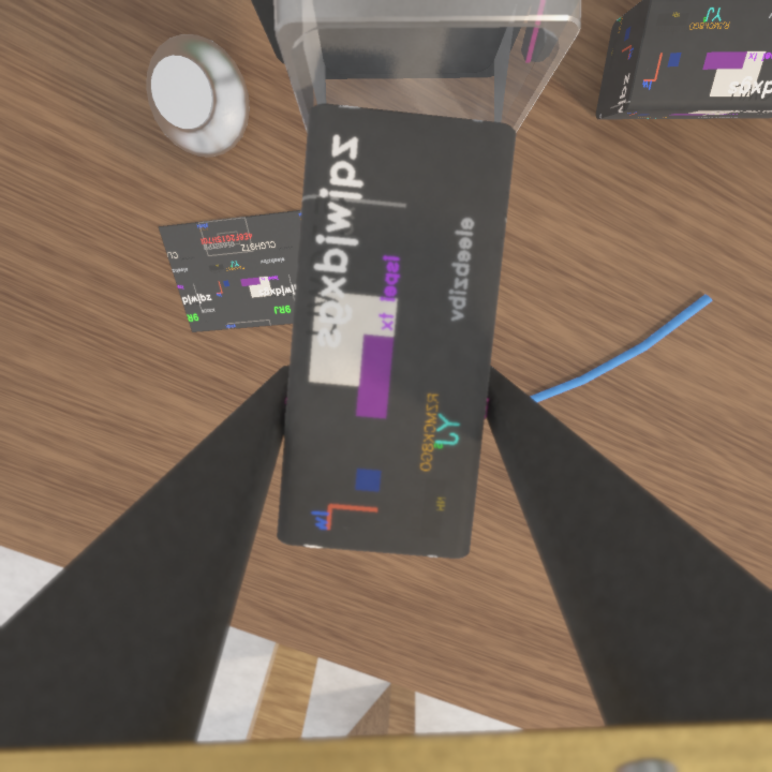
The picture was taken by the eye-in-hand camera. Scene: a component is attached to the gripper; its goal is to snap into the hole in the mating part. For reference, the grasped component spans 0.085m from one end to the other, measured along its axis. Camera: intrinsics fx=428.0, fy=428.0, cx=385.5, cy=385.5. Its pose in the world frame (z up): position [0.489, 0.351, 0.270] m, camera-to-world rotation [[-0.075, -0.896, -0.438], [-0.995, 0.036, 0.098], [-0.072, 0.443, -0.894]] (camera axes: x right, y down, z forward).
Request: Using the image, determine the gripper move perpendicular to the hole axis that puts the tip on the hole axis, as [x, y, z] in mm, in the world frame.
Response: [2.7, -2.4, 6.8]
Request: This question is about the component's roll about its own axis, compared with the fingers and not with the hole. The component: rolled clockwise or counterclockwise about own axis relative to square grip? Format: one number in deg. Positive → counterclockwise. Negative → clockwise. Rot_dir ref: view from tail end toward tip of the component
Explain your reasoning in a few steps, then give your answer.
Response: Across its tip, its midline runs from (322, 151) to (490, 168)
Square in the fingers, that would run from (322, 151) to (490, 168)
So it's rolled about 0°
Answer: 0
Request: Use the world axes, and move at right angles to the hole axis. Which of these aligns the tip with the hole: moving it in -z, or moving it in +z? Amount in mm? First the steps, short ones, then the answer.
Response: Move right ≈ 2.2 mm, along [-0.03, -1.00, -0.02]
Move away from the camera ≈ -7.4 mm, along [-0.37, 0.03, -0.93]
z: 2.2 × -0.02 + -7.4 × -0.93 = 6.8 mm
Answer: 6.8 mm +z
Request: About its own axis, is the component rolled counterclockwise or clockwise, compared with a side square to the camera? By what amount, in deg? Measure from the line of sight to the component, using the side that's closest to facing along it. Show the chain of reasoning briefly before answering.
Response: Across its tip, its midline runs from (322, 151) to (490, 168)
Square to the camera, that would run from (323, 152) to (491, 167)
So it's rolled about 2° clockwise
Answer: 2 degrees clockwise
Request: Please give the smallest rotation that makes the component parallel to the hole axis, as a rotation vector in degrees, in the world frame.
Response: [2, -1, 6]
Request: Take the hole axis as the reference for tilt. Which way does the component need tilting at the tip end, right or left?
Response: Left
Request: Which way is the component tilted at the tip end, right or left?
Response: Right
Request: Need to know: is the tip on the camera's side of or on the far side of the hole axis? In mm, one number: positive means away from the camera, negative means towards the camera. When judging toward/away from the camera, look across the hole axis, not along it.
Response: 7.4
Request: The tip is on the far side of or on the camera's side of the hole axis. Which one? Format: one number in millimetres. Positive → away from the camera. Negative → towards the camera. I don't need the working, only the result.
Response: 7.4
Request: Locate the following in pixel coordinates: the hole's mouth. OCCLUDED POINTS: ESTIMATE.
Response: (416, 110)
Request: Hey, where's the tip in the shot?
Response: (407, 160)
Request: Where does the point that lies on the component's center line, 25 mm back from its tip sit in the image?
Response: (397, 269)
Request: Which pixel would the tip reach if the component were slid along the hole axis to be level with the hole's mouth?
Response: (406, 128)
